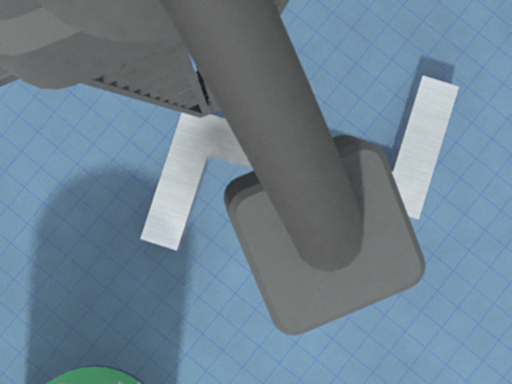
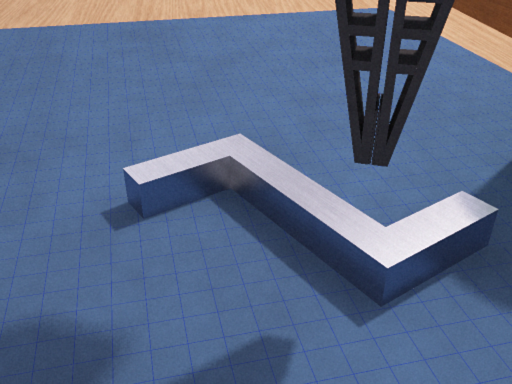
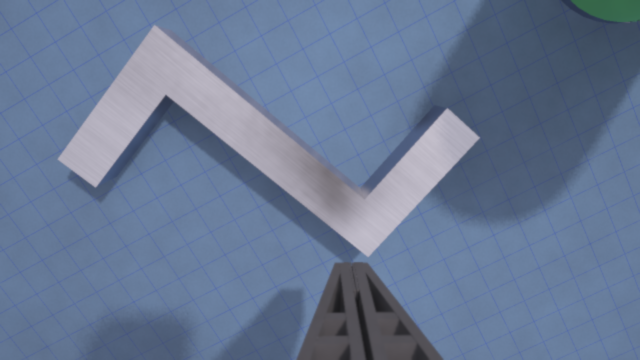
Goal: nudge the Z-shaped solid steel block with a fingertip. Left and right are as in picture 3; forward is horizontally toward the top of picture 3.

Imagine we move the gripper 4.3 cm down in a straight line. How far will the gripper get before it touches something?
About 3.7 cm
